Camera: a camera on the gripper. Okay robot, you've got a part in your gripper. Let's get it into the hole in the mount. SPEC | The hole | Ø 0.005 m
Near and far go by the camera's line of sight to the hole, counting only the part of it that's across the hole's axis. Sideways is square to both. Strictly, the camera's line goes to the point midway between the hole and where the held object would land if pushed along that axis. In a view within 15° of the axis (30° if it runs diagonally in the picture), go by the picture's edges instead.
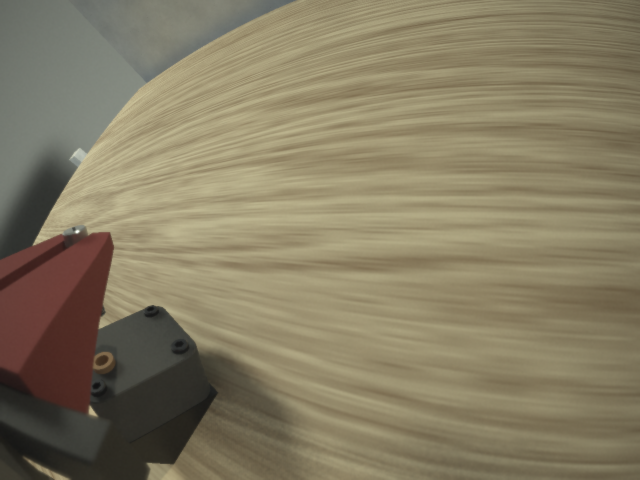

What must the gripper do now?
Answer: Swing the part's tail end 2° toward the viewer, pivoting on its tip. Move the part 6.2 mm to the left and 4.5 mm toward the viewer. Then push it straight in.
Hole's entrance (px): [101, 360]
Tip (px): [100, 314]
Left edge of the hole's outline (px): [95, 363]
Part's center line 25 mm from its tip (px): [76, 238]
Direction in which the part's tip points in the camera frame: [0.02, 0.92, 0.40]
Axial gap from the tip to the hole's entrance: 12.7 mm
